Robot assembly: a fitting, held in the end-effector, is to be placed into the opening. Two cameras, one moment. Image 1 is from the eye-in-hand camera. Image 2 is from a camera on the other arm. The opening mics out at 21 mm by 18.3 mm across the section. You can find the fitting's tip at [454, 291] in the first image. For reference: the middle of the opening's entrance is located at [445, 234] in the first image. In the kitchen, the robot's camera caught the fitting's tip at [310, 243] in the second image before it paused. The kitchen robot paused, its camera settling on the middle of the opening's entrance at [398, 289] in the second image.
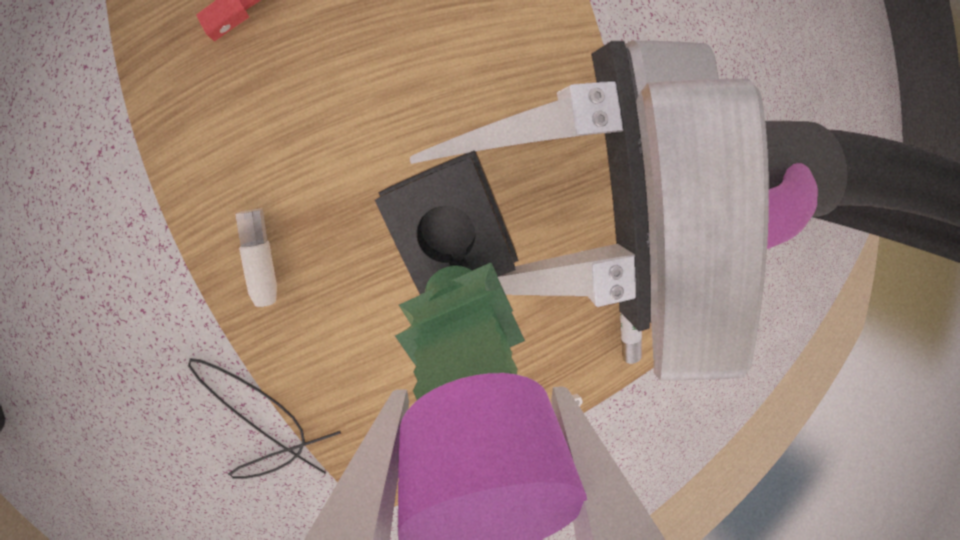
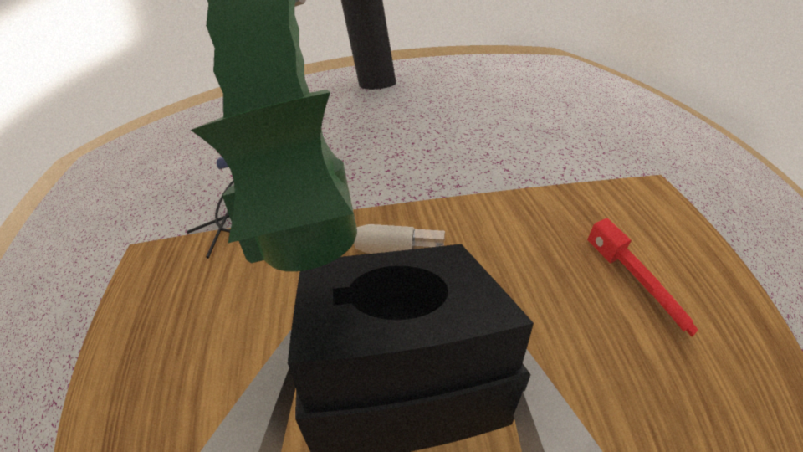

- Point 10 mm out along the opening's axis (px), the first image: [442, 243]
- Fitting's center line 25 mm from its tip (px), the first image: [461, 340]
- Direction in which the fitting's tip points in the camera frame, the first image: [-0.13, -0.41, 0.90]
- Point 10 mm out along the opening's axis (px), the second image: [396, 239]
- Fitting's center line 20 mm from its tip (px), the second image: [280, 130]
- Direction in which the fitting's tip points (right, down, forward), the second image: [0.12, 0.88, 0.46]
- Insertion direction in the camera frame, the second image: [0.02, 0.93, 0.36]
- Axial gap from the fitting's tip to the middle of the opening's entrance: 9.4 mm
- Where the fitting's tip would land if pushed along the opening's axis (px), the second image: [317, 290]
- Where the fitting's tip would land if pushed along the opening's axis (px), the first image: [456, 279]

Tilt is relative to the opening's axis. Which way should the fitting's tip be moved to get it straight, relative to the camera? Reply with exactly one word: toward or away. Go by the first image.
away

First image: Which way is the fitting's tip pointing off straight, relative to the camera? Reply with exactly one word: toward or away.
toward

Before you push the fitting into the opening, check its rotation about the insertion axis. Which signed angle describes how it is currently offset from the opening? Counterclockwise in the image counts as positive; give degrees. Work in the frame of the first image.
+2°

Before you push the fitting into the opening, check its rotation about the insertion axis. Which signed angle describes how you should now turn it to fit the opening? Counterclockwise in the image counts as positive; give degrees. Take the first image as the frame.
-2°

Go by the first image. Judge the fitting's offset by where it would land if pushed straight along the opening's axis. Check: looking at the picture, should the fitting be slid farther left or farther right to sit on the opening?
Farther left

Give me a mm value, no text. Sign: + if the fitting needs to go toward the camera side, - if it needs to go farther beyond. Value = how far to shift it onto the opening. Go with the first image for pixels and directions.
13.4
